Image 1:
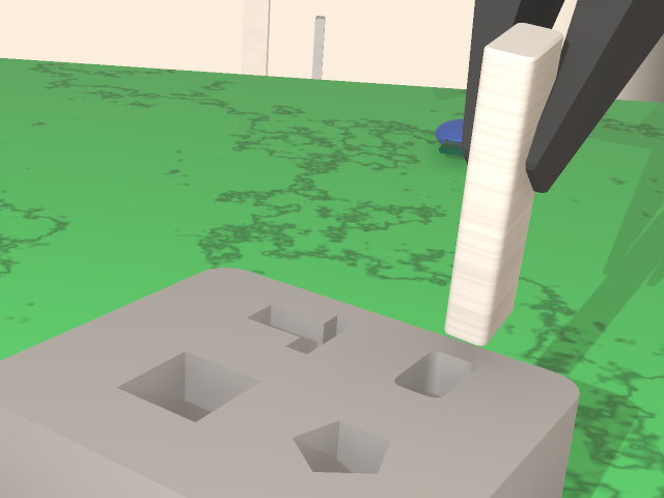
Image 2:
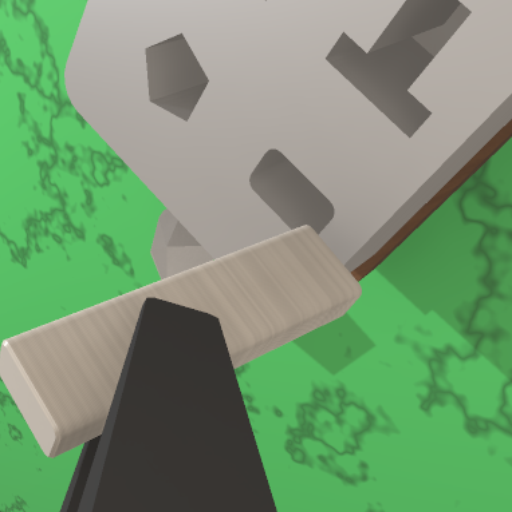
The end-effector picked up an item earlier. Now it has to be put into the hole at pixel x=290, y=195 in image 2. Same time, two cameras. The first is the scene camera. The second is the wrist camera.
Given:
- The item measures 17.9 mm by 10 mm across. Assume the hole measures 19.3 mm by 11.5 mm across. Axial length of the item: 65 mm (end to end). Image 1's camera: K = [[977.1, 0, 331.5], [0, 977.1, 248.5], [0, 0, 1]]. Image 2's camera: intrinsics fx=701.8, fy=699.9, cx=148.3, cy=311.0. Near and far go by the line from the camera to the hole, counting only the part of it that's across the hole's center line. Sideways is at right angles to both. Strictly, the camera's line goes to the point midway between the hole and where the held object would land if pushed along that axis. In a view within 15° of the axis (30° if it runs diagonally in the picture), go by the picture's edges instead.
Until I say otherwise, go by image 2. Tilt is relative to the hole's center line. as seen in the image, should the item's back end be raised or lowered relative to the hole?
it should be lowered.
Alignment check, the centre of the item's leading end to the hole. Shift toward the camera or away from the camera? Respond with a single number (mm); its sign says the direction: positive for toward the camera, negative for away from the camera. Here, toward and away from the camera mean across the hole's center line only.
-2.6
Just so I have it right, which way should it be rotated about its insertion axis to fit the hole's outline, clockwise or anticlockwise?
Clockwise
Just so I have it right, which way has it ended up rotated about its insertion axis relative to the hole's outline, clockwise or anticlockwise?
Anticlockwise
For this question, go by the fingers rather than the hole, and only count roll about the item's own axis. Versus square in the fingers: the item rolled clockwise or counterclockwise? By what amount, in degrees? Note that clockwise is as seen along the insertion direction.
0°
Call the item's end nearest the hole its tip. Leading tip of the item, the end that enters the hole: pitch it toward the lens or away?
Away
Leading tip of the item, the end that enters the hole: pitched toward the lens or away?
Toward the lens
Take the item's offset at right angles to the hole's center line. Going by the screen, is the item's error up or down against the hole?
The error is down on the screen.
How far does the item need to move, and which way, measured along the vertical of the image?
16.2 mm toward the top
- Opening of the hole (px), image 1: (435, 373)
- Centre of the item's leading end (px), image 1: (478, 321)
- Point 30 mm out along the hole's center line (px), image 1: (451, 241)
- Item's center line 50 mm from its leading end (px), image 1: (512, 115)
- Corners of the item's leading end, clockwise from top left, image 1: (475, 296), (511, 309), (482, 347), (444, 333)
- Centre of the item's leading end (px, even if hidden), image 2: (324, 269)
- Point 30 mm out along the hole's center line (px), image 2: (197, 247)
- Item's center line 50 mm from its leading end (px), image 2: (111, 362)
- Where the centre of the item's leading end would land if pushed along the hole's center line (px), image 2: (342, 257)
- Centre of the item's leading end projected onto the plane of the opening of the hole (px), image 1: (475, 348)
